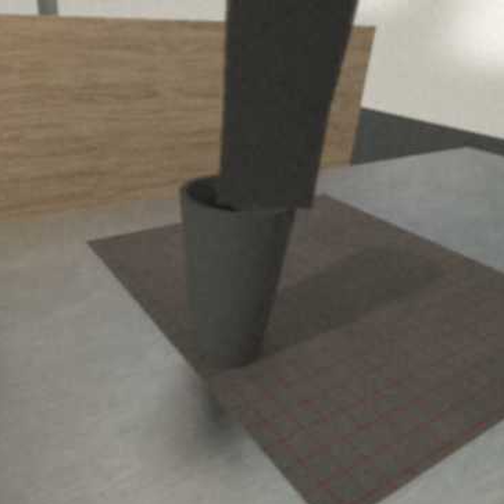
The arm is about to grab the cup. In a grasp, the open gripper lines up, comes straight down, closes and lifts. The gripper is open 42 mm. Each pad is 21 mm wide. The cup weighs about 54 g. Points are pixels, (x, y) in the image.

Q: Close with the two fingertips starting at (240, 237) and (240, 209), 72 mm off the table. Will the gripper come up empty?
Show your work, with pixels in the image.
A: Way in: clear.
The fingers overlap it by 28 mm from their tips.
Width at the pads: 8 mm
Once gripped, the pads press on it about 10° from head-on.
Weight: about 54 g
Center of mass: (231, 277), 27 mm horizontally from the middle of where it's gripped
The pads can hold that.
Answer: No.
